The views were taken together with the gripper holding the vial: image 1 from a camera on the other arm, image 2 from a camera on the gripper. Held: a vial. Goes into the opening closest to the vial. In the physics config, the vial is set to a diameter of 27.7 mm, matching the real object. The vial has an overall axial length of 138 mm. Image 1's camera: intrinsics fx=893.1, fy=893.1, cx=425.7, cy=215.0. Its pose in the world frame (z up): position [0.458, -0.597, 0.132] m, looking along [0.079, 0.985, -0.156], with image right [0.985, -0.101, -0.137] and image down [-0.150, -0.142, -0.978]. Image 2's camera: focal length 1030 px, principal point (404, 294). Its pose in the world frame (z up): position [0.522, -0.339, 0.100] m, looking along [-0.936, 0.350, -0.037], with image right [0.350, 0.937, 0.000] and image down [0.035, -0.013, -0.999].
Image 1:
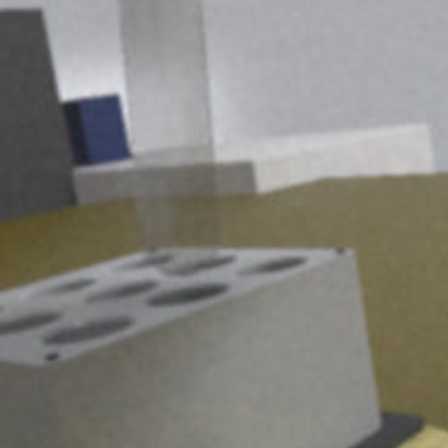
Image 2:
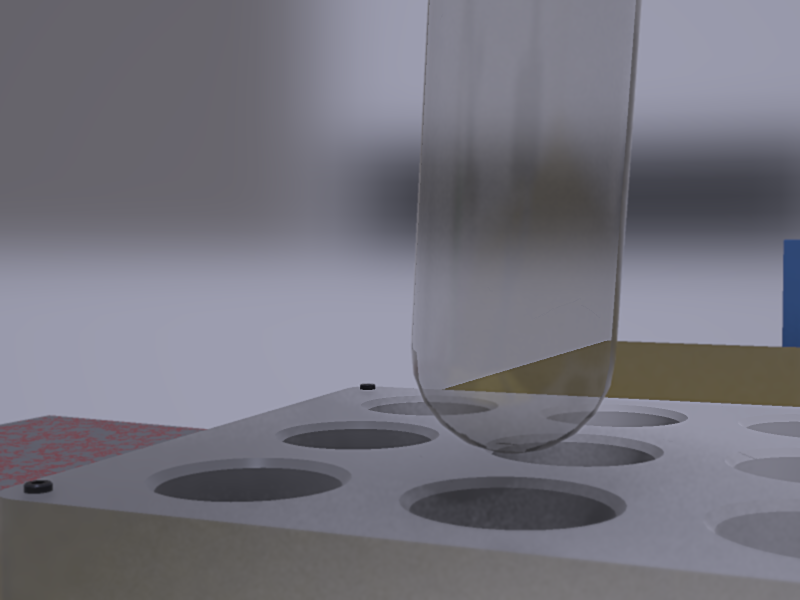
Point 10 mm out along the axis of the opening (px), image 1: (182, 267)
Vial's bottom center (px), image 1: (184, 275)
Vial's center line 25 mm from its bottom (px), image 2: (517, 267)
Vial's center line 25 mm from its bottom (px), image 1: (178, 205)
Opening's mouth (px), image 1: (187, 294)
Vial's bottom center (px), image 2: (506, 448)
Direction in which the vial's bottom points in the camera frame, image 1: [0.05, 0.99, 0.13]
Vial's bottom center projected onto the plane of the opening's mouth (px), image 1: (187, 294)
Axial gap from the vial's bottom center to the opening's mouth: 7.4 mm
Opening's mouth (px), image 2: (511, 500)

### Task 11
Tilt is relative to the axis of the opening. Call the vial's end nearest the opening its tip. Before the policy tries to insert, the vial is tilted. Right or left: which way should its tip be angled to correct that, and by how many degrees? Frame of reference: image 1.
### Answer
Right, 5 degrees
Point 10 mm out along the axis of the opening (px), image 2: (511, 428)
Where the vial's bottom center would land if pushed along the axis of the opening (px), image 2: (506, 501)

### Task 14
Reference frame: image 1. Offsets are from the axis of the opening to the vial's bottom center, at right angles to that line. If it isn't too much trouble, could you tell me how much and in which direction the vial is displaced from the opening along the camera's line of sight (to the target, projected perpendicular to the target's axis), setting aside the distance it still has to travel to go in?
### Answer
0.9 mm toward the camera

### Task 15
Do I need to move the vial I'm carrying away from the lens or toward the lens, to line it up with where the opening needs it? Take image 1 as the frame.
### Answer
I need to move it away from the lens.
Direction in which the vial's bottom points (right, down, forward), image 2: [-0.05, 0.99, 0.11]

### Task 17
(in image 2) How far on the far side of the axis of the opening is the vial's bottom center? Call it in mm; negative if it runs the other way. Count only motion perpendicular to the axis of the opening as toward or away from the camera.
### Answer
-0.5
